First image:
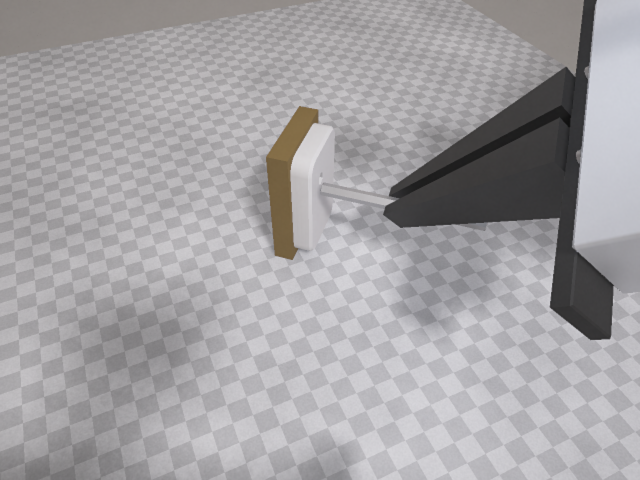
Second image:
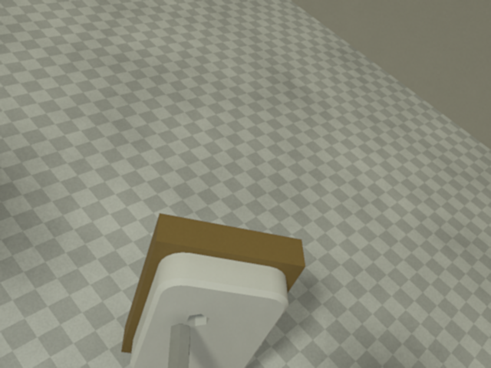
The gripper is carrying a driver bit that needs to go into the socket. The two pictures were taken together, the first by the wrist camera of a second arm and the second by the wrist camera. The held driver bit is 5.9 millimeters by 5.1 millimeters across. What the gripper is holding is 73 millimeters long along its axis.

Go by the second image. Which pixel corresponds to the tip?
(180, 328)
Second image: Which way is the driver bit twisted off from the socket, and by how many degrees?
Counterclockwise, 15°
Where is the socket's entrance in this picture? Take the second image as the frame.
(197, 320)
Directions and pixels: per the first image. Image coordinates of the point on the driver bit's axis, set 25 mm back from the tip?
(375, 200)
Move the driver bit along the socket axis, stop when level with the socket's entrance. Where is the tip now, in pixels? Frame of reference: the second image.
(181, 321)
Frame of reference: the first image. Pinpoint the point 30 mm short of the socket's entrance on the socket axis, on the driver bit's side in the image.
(385, 192)
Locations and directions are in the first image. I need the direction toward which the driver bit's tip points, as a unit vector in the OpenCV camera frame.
[-0.95, -0.23, 0.21]
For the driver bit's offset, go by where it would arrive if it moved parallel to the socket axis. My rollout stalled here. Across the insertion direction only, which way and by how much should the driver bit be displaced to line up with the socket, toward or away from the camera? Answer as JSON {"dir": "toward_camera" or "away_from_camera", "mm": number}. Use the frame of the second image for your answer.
{"dir": "toward_camera", "mm": 1.1}
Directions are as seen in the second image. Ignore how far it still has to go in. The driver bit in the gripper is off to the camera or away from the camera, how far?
Away from the camera, 1.1 mm.
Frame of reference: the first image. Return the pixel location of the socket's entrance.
(320, 178)
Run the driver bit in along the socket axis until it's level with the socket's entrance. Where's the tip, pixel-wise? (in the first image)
(317, 187)
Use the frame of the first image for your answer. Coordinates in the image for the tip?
(321, 188)
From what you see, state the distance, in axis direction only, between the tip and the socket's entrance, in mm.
1.9 mm
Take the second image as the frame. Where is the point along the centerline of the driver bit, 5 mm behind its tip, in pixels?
(179, 345)
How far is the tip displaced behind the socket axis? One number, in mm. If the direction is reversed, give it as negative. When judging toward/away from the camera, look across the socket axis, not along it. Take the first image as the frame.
-1.8
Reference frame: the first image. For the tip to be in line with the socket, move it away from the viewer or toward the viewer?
away
